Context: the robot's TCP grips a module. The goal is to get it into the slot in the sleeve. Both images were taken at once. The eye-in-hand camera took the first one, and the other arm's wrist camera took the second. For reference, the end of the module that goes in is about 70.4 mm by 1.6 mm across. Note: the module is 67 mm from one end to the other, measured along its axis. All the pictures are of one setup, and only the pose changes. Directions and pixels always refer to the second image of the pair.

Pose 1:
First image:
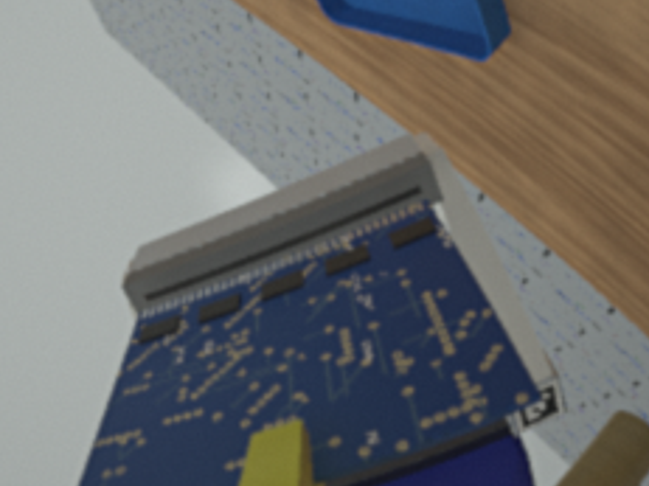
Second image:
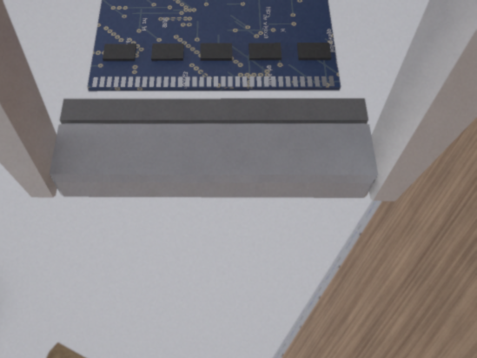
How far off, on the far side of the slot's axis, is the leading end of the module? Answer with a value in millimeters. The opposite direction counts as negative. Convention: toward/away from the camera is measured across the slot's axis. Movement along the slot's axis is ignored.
0.0
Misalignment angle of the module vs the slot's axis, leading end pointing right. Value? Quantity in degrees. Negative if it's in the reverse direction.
0
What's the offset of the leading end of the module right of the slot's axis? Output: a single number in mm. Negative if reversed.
0.0
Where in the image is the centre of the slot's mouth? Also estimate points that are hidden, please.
[212, 110]
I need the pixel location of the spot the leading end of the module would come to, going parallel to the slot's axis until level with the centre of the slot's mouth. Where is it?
[212, 110]

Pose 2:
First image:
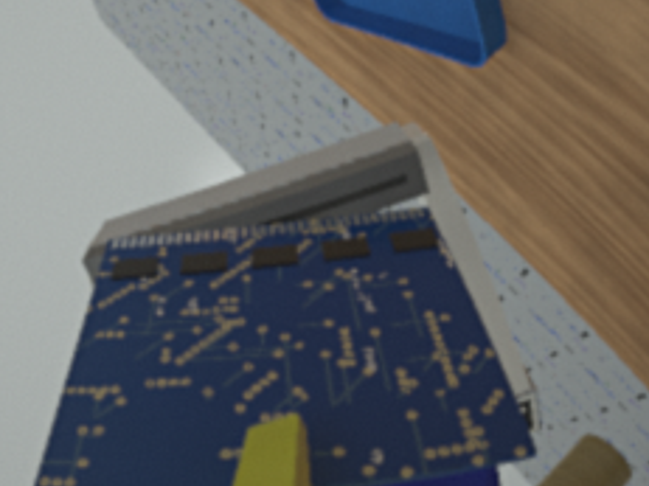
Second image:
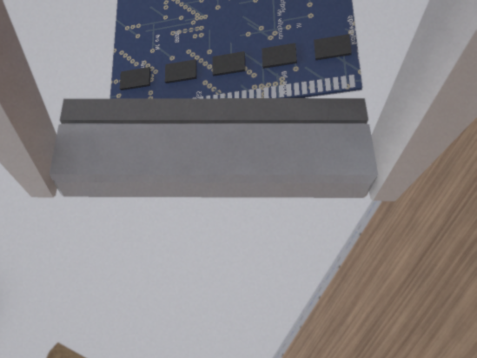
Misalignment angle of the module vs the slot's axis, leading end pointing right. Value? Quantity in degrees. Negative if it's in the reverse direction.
0
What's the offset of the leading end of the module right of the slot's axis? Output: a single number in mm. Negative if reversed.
4.0
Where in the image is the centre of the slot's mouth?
[212, 110]
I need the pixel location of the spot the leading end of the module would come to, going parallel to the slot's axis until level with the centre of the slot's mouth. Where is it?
[227, 110]

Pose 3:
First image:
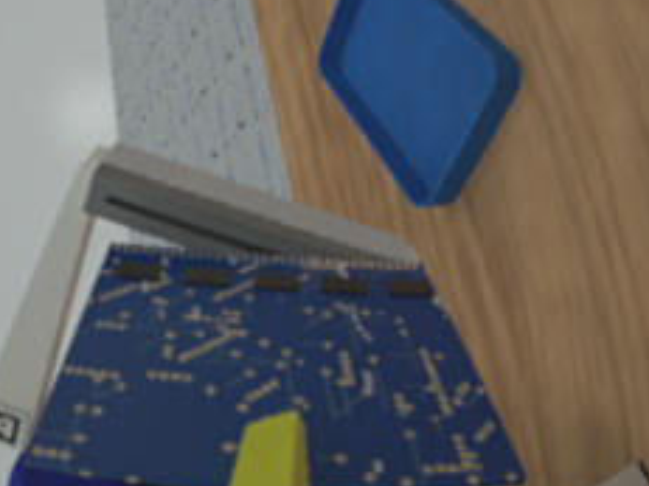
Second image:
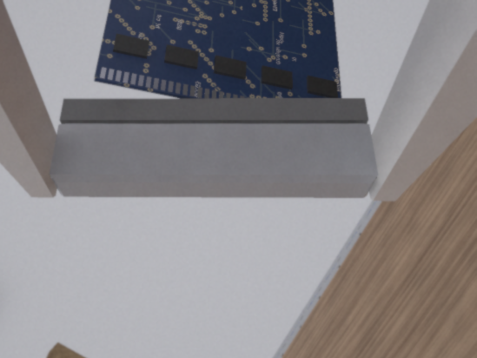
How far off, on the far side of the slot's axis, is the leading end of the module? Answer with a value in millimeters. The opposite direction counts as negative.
-0.1
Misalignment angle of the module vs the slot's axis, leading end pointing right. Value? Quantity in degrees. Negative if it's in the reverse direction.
-3
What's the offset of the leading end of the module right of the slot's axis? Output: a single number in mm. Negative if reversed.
3.1
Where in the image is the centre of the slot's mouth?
[212, 110]
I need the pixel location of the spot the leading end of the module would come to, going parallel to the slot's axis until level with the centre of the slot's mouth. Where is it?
[224, 110]

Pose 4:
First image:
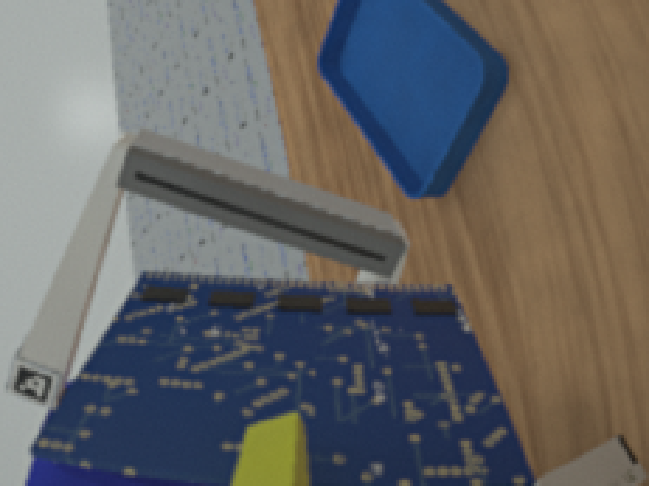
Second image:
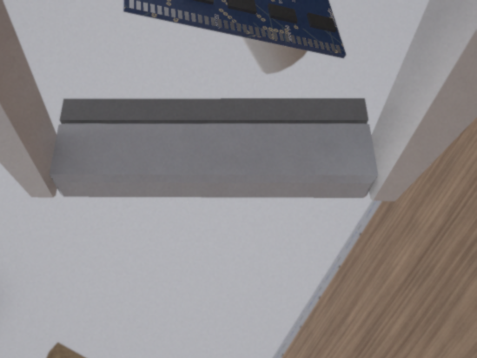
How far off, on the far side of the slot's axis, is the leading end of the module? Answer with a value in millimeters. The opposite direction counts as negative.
-0.5
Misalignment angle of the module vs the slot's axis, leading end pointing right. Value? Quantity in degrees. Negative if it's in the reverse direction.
5
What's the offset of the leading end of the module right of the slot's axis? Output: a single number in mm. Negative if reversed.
8.5
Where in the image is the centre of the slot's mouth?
[212, 110]
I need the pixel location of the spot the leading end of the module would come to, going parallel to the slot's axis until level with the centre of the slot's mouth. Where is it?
[244, 108]

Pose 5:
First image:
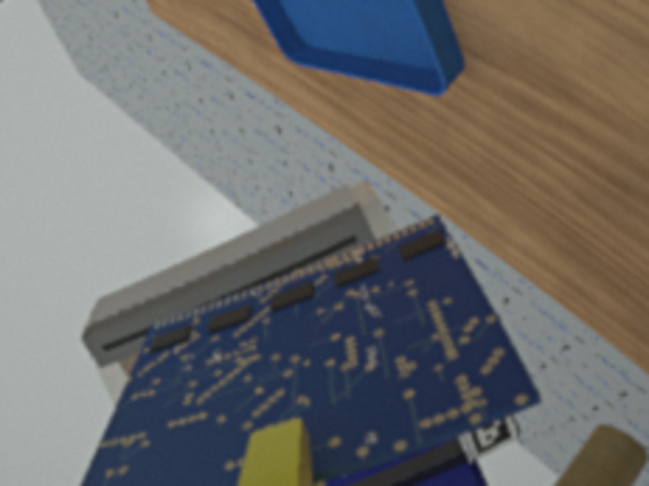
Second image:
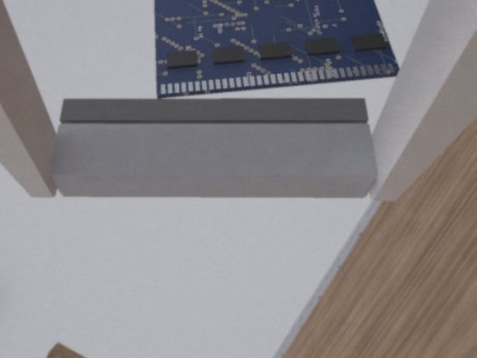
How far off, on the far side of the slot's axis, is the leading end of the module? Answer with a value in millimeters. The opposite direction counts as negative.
5.3
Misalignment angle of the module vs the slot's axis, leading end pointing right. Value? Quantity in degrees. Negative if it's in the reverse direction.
5
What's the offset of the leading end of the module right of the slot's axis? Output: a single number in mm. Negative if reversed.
18.4
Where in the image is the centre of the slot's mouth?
[212, 110]
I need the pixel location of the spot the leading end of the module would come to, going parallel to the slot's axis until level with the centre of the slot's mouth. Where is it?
[280, 119]

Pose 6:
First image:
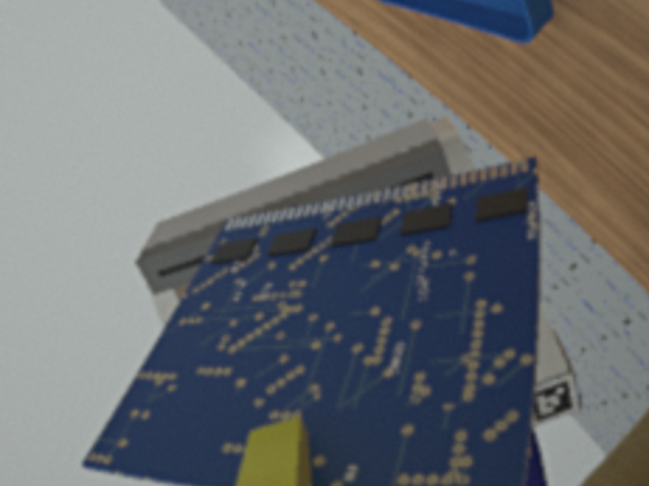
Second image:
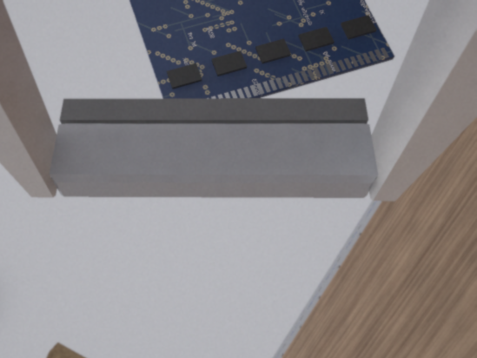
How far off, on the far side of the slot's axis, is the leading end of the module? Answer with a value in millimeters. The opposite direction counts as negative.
8.8
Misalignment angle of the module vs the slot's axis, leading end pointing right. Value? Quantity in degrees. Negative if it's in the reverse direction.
18
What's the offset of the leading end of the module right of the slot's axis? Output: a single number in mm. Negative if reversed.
20.6
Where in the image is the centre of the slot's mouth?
[212, 110]
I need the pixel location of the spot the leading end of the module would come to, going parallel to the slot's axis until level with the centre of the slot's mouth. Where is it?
[288, 126]
